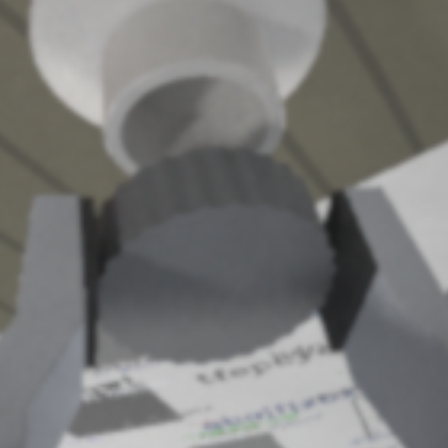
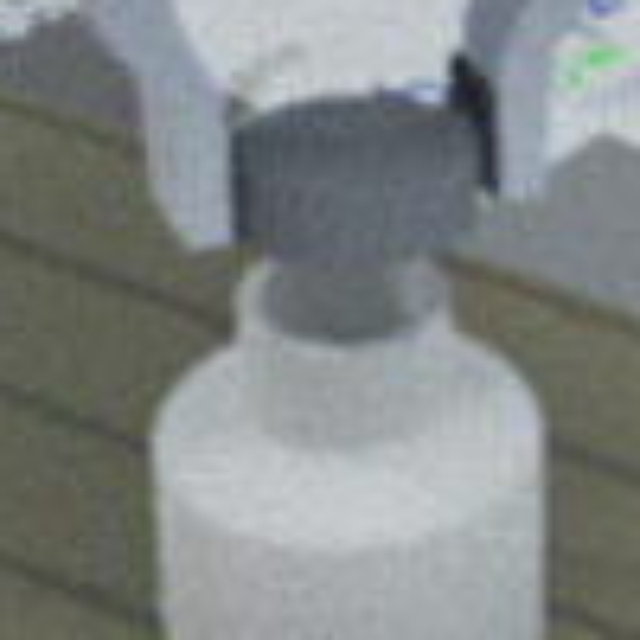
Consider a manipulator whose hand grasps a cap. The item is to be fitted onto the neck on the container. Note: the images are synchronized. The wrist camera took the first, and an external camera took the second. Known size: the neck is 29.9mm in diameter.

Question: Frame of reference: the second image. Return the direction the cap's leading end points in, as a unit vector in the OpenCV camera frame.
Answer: [-0.02, 0.94, 0.34]
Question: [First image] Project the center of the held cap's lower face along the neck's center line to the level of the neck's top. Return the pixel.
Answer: [193, 154]
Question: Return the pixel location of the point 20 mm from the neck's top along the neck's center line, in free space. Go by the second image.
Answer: [340, 177]
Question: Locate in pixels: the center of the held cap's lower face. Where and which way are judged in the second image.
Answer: [354, 216]
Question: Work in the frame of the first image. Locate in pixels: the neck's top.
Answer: [195, 132]
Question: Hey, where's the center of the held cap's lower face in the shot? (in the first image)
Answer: [204, 236]
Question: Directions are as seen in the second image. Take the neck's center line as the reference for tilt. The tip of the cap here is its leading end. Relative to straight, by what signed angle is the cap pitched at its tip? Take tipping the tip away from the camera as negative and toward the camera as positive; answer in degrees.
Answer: +10°
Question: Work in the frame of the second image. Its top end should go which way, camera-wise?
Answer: Toward the camera.
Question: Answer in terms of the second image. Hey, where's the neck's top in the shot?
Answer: [343, 293]
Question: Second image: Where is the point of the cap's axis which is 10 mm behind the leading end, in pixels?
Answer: [352, 151]
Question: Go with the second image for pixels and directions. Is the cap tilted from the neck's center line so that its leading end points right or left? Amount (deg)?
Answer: 0°
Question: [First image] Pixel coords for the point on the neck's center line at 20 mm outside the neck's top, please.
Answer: [209, 233]
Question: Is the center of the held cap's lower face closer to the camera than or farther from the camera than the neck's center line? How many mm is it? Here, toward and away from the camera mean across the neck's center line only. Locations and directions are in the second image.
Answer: closer, 5 mm
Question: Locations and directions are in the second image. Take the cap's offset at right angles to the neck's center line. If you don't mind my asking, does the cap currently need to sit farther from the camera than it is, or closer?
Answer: farther
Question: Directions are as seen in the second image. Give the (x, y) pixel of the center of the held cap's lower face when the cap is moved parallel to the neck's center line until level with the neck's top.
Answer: [357, 313]
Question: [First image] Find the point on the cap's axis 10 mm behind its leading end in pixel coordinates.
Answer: [215, 286]
